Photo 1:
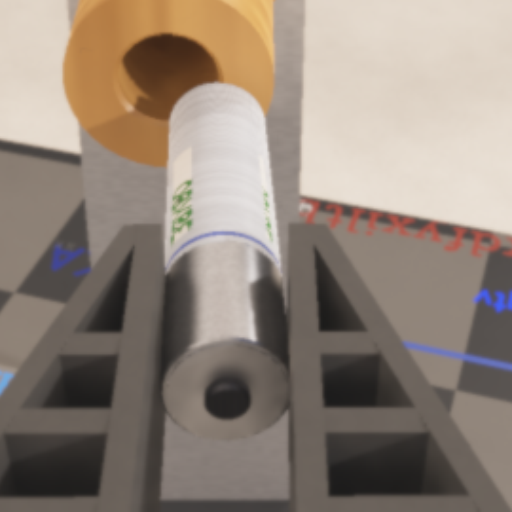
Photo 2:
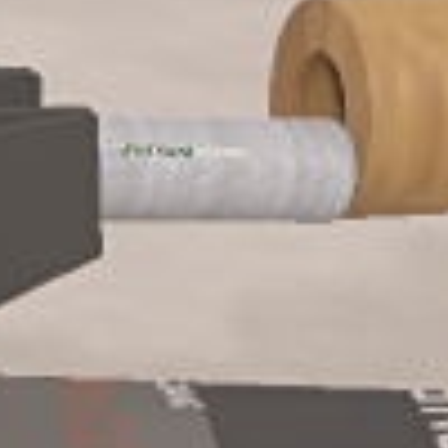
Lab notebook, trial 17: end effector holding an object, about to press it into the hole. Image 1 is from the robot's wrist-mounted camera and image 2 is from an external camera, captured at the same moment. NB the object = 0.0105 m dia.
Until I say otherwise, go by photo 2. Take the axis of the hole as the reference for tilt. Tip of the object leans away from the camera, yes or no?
Yes
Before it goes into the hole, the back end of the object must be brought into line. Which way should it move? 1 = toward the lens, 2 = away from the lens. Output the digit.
2
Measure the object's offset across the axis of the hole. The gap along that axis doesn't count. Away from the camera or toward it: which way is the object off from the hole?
toward
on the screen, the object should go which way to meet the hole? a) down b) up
b
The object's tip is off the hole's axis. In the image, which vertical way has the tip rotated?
Down
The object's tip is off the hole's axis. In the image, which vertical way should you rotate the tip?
Up
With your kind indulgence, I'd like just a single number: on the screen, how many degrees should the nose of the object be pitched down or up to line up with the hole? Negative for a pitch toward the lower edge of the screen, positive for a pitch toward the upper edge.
+3°
